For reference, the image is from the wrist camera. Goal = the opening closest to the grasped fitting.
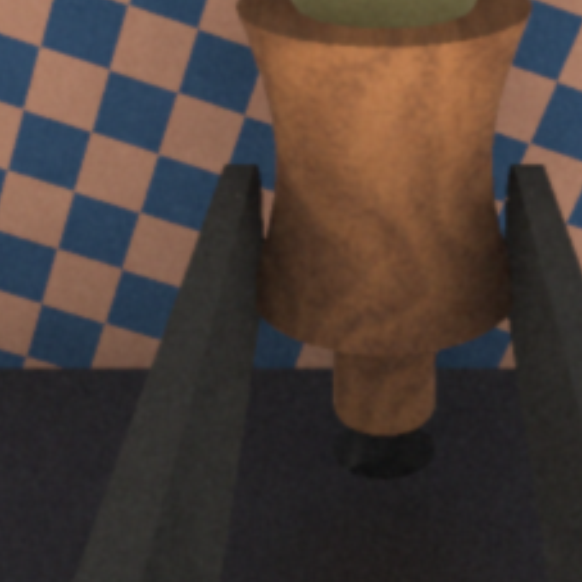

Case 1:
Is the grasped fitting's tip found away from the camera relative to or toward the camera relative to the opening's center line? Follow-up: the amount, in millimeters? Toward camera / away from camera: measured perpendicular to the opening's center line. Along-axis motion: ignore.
toward, 4.0 mm
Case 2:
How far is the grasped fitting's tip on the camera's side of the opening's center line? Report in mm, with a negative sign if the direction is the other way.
+4.0
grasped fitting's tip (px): [384, 407]
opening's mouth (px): [383, 448]
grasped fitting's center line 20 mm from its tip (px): [384, 258]
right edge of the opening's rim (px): [435, 448]
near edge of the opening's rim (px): [383, 479]
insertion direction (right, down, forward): [0.00, 0.90, 0.43]
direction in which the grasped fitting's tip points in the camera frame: [0.00, 0.90, 0.43]
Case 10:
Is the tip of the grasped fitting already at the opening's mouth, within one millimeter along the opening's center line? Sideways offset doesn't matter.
no
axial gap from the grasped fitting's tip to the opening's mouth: 8.6 mm
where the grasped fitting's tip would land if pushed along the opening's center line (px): [384, 467]
